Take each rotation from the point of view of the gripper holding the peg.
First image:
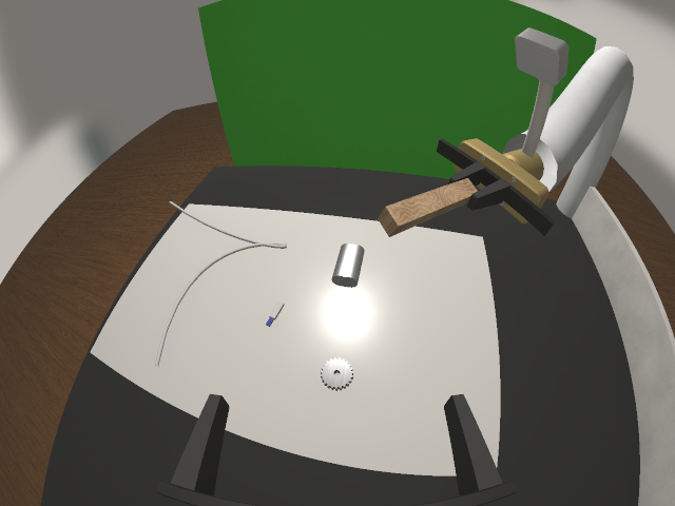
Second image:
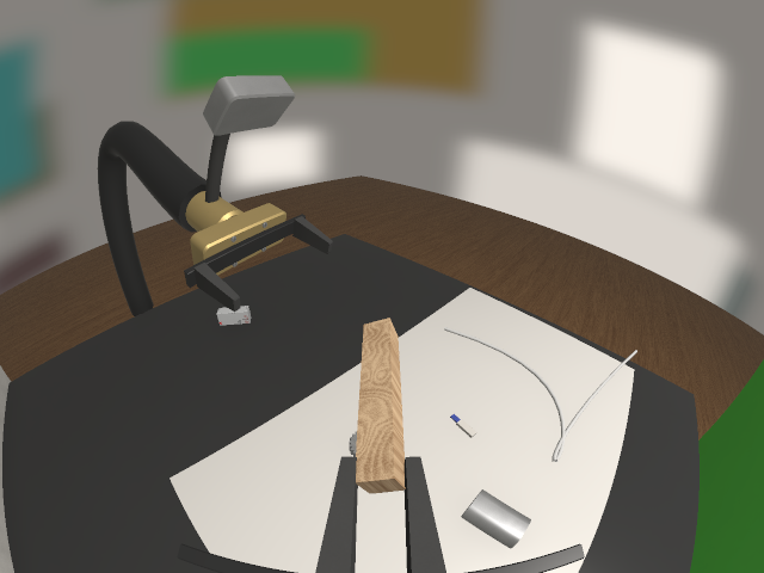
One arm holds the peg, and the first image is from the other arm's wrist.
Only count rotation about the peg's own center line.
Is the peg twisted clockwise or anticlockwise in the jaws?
Anticlockwise
